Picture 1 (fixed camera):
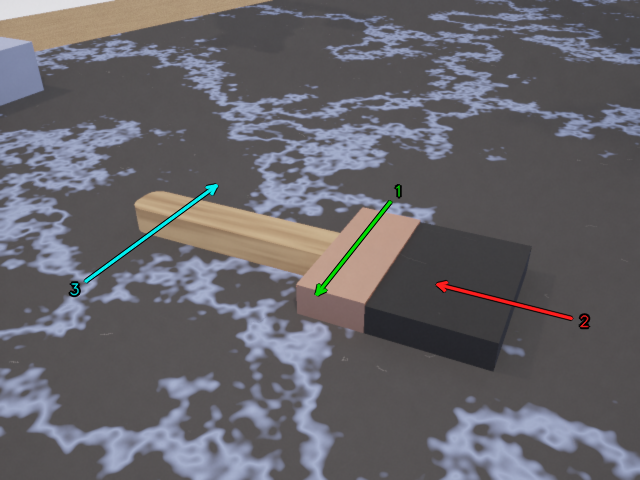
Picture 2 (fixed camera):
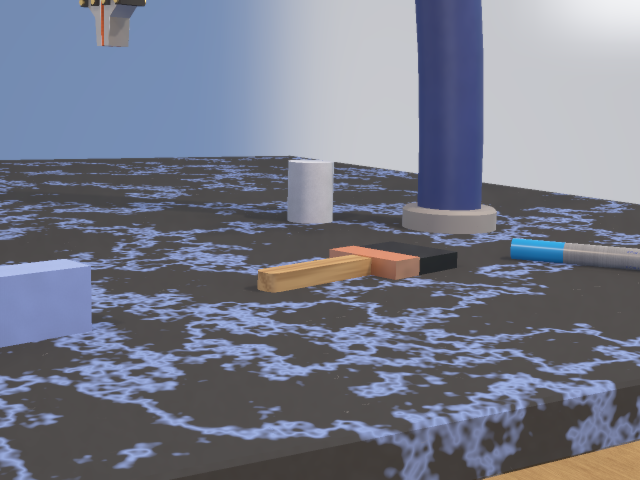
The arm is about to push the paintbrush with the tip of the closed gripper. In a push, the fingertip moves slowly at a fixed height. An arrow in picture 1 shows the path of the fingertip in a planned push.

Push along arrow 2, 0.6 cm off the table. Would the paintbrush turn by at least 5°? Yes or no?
No
